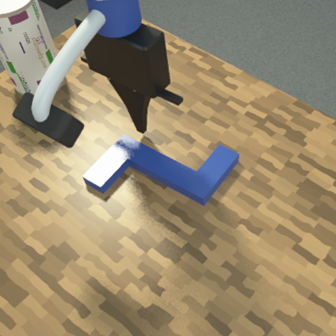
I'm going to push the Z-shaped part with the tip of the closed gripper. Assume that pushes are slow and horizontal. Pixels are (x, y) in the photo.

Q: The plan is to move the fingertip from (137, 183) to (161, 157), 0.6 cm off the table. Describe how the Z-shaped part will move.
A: It slides, and turns clockwise by about 10° (seen from above).
